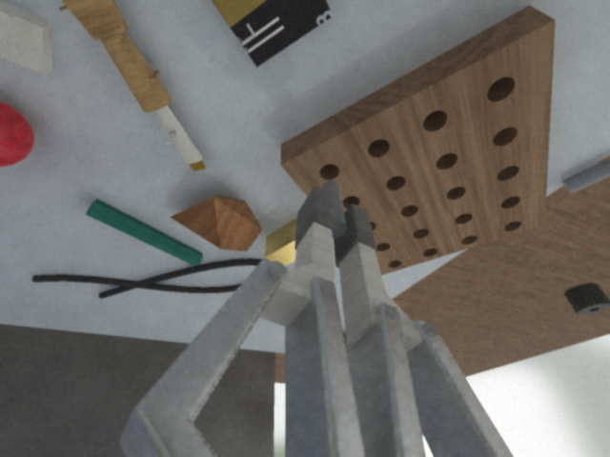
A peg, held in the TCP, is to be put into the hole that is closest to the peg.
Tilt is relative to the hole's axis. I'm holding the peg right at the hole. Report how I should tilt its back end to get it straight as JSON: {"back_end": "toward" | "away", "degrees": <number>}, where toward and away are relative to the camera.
{"back_end": "away", "degrees": 14.5}
